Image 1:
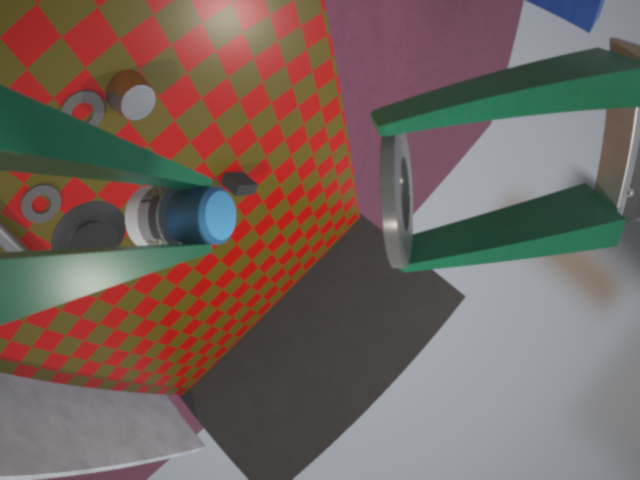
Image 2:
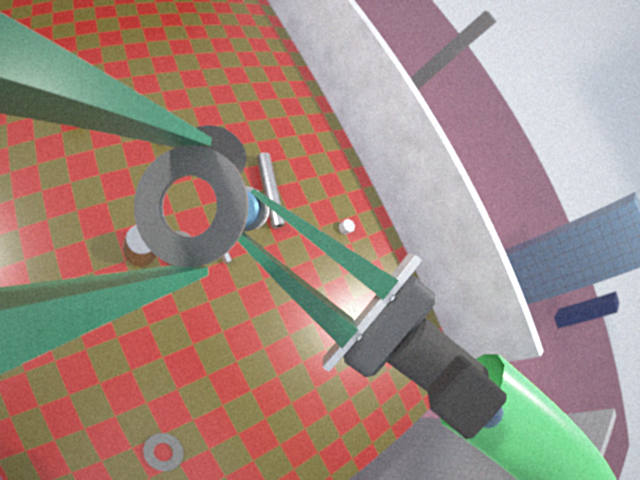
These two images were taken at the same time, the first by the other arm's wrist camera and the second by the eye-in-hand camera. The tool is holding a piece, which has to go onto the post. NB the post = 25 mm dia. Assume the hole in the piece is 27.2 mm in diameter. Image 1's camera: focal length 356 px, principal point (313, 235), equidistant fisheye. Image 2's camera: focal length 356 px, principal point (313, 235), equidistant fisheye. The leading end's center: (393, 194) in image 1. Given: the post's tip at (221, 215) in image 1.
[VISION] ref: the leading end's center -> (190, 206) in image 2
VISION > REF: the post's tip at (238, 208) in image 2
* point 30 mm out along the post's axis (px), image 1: (282, 213)
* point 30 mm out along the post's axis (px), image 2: (230, 207)
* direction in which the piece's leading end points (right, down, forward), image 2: [-0.01, -0.04, 1.00]
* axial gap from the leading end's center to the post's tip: 70.9 mm
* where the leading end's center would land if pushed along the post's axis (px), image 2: (222, 208)
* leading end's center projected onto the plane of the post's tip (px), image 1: (233, 200)
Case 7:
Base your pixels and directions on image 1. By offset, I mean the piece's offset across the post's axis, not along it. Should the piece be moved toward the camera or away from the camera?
toward the camera
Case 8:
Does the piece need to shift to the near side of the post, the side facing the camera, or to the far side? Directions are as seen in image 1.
near
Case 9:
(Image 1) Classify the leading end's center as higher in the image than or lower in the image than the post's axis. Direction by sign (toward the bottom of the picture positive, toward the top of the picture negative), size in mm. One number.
-6.2
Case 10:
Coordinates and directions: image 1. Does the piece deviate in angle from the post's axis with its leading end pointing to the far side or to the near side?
near side
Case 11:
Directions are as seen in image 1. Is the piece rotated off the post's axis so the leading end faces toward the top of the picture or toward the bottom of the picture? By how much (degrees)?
down, 0.6°
